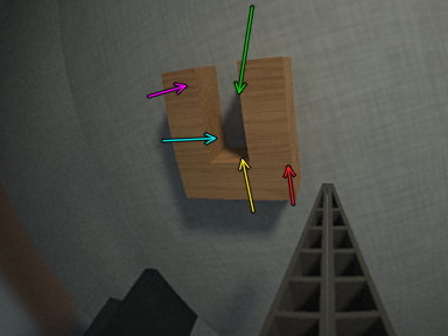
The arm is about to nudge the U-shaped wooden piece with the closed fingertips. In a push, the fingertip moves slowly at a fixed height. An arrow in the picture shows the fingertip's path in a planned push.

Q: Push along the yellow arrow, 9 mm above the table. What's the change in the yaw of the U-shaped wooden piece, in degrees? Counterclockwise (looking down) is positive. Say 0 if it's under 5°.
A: 0

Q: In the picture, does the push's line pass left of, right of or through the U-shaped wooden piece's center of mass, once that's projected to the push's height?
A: Through it

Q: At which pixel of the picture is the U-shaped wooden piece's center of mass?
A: (234, 136)

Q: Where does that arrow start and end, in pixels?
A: From (253, 211) to (242, 159)
